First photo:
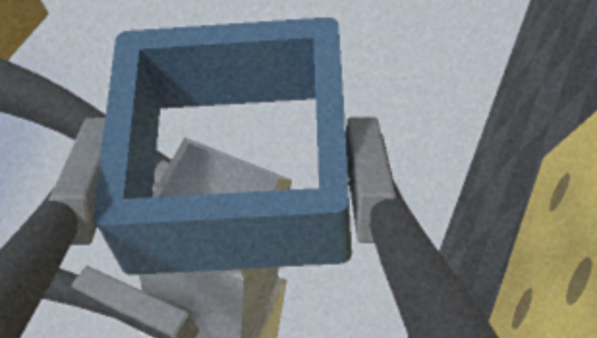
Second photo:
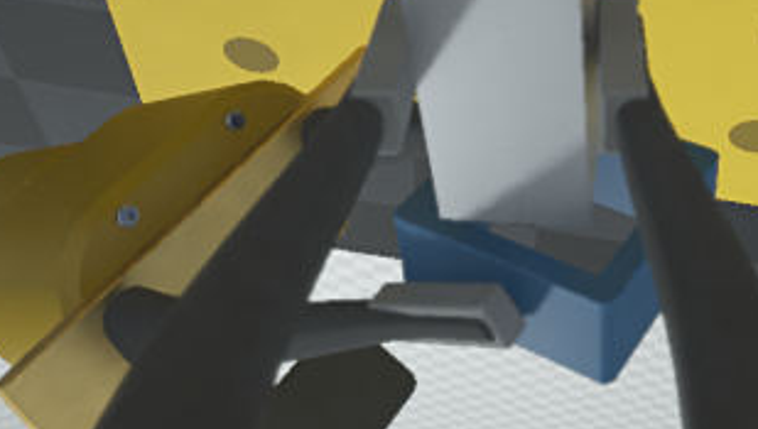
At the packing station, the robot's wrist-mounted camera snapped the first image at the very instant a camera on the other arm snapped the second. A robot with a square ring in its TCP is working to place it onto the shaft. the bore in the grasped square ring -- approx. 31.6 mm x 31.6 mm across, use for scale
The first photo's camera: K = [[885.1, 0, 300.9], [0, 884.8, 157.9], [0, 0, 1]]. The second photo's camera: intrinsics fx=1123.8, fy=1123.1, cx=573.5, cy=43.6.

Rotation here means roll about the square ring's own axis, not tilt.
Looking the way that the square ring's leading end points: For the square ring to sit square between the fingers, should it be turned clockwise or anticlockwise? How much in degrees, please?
Clockwise, 0.1°
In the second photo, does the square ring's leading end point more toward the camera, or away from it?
Toward
